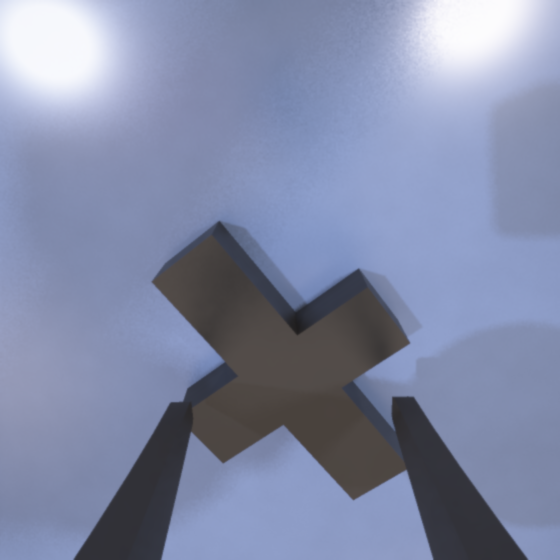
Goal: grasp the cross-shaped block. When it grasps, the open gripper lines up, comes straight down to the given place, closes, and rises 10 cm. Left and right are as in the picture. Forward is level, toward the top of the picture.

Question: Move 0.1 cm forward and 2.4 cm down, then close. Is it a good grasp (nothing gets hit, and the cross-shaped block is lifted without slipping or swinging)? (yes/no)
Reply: yes

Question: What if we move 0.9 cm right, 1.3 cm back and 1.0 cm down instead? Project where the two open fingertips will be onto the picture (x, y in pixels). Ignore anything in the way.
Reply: (227, 424) and (409, 420)
